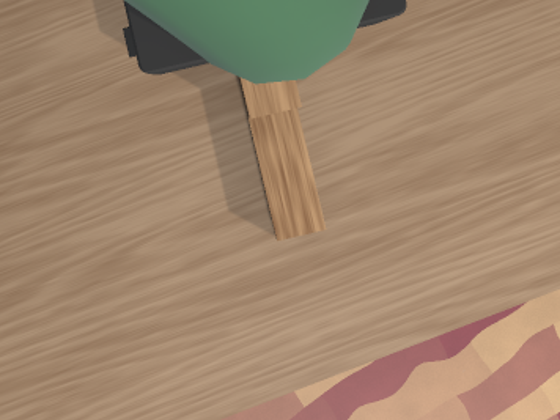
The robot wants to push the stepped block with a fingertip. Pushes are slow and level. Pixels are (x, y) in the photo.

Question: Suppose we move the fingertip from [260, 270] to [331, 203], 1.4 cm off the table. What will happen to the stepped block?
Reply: It slides, and turns counterclockwise by about 20° (seen from above).
